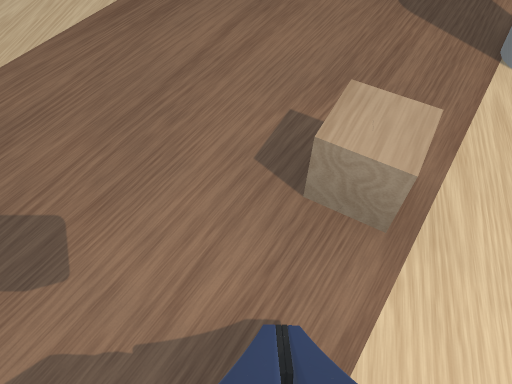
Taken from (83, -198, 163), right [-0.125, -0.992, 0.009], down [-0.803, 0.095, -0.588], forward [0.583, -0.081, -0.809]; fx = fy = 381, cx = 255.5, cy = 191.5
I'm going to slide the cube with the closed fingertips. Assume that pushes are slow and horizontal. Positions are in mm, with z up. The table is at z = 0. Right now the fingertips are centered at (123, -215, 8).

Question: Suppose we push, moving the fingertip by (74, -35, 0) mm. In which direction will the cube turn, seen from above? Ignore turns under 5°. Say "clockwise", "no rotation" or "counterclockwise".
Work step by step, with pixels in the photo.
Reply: The push goes from (280, 338) to (324, 182).
In the photo, it goes mostly up.
The center of mass is at (368, 156). Projected to the push's height, it's at (361, 175).
The push's line passes left of the center of mass.
Pushing up, left of the center of mass, turns it clockwise.
Answer: clockwise
